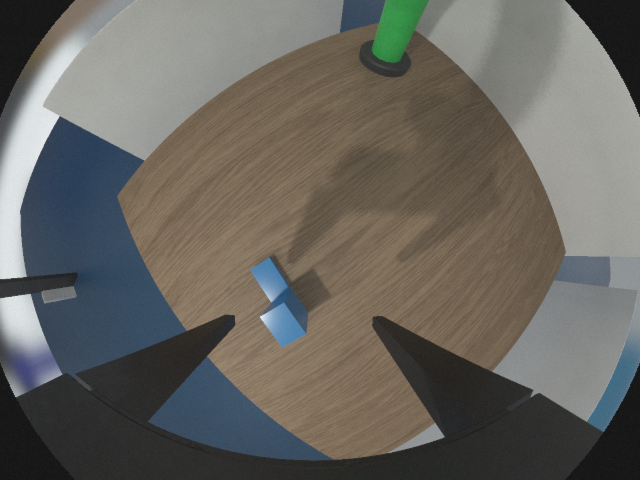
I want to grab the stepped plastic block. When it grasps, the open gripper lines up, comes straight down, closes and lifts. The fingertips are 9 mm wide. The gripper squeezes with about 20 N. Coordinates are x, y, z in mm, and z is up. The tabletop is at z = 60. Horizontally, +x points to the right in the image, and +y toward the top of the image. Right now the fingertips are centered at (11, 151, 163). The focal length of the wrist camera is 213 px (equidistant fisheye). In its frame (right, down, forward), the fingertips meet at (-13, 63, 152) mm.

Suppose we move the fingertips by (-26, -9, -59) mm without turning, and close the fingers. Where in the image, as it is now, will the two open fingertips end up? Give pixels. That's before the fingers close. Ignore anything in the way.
(232, 308) and (332, 311)

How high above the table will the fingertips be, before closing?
44 mm

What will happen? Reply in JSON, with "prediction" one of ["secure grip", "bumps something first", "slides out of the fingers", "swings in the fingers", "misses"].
{"prediction": "secure grip"}

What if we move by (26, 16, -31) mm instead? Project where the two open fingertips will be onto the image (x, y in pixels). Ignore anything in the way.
(273, 293) and (391, 291)

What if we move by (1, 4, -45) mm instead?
(251, 301) and (361, 302)

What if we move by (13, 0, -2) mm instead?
(251, 320) and (387, 319)

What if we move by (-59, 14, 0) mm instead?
(174, 296) and (294, 305)
